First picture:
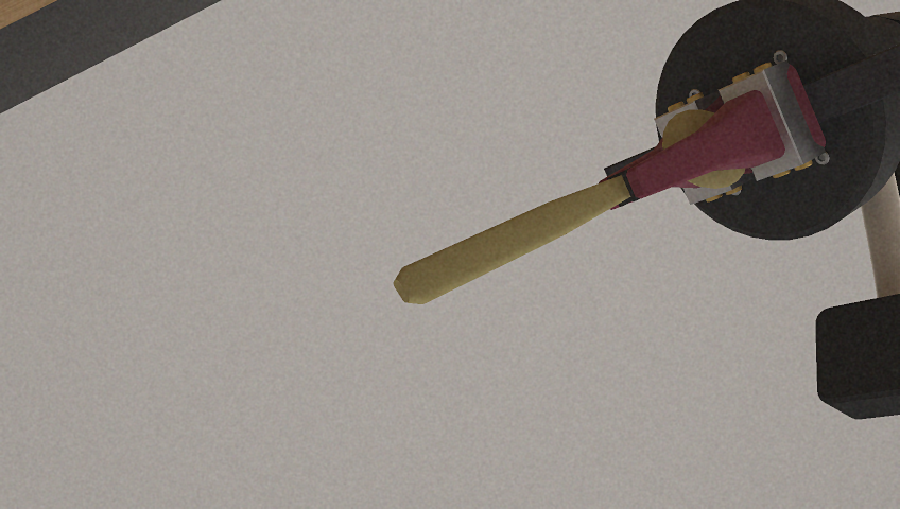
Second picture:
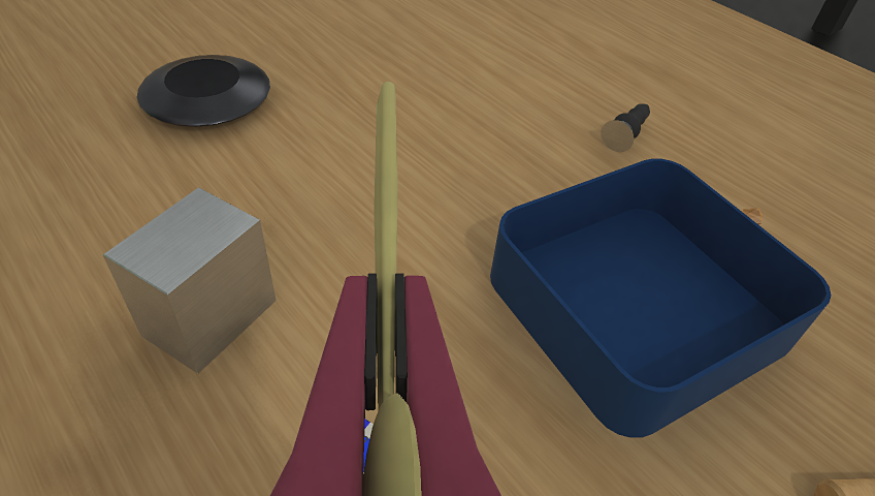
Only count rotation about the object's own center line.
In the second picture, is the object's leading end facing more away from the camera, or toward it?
Away
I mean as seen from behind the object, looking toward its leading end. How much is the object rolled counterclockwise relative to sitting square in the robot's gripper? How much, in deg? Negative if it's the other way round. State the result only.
-14
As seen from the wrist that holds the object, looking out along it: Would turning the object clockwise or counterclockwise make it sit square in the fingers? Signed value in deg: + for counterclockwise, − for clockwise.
14
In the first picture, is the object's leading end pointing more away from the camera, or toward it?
Toward
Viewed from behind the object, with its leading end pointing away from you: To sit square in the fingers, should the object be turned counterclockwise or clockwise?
Counterclockwise
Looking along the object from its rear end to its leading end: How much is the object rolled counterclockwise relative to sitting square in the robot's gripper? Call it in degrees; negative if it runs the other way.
-14
